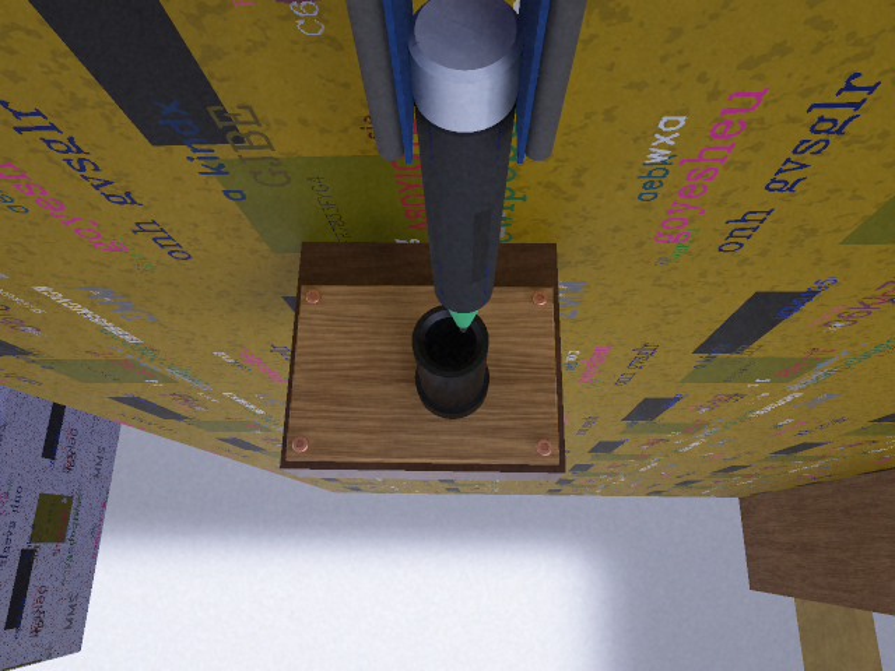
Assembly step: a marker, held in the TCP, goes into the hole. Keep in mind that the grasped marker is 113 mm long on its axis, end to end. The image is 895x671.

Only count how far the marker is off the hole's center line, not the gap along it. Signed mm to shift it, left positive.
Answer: 3.8 mm
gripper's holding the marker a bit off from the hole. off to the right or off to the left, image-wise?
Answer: to the right
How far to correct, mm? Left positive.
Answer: 3.8 mm
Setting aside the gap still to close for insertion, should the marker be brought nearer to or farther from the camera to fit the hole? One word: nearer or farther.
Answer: nearer
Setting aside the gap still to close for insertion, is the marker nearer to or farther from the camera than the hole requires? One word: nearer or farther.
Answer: farther
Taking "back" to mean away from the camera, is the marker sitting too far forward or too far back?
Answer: too far back
